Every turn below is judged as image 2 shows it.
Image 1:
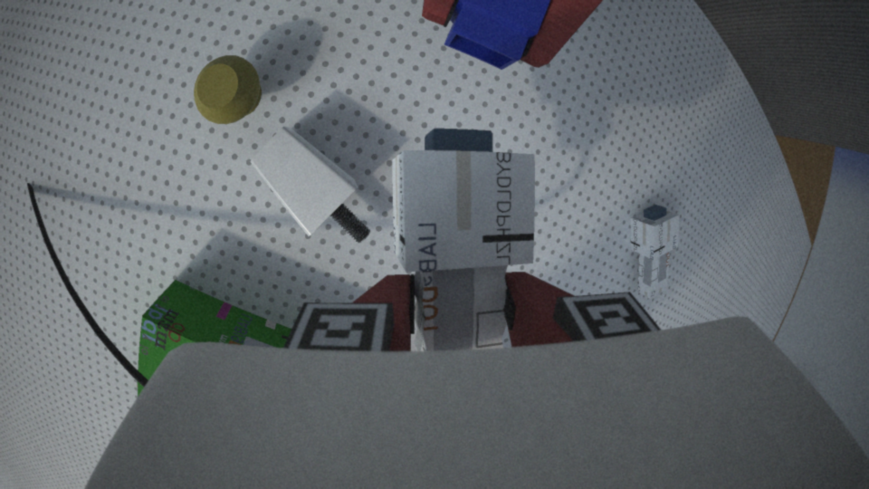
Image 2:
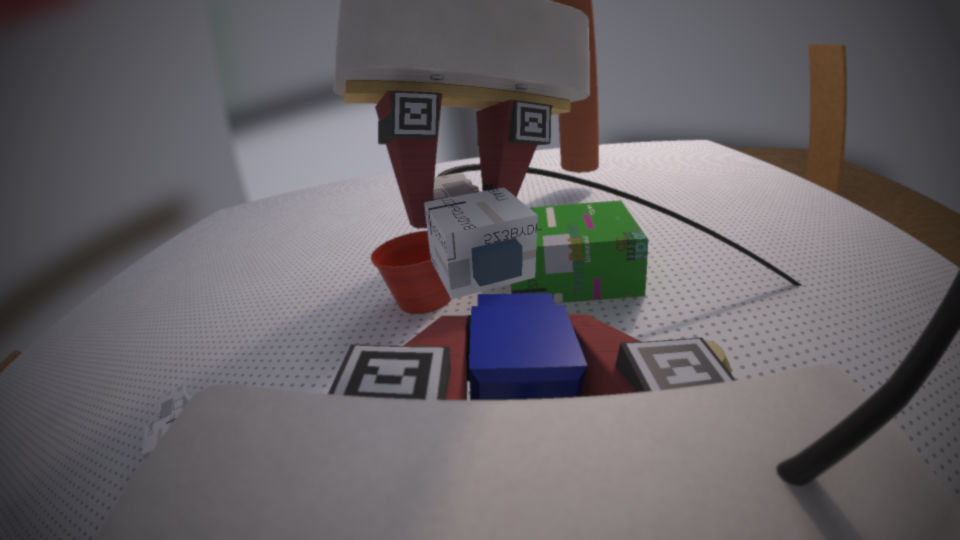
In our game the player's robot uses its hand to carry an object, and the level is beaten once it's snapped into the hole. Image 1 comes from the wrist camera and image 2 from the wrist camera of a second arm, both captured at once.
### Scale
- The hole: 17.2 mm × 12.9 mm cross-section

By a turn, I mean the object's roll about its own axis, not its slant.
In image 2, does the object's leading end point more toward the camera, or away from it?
toward

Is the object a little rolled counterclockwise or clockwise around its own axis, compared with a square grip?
counterclockwise

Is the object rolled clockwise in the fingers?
no
